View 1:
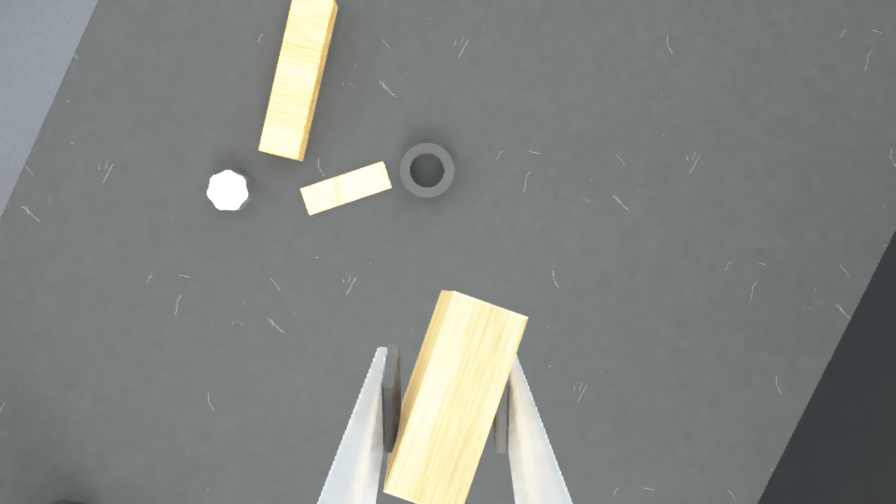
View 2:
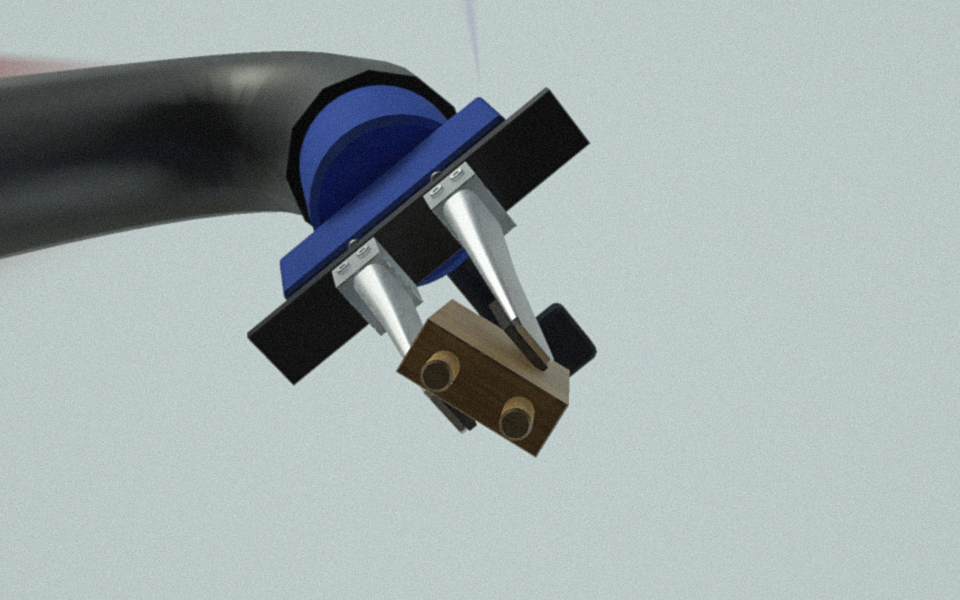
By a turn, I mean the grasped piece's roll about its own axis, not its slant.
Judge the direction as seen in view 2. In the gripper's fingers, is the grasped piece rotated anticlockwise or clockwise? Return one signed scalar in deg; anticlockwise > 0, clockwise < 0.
19
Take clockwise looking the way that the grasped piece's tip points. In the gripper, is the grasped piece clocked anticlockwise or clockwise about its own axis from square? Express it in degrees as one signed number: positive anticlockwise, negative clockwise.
-19
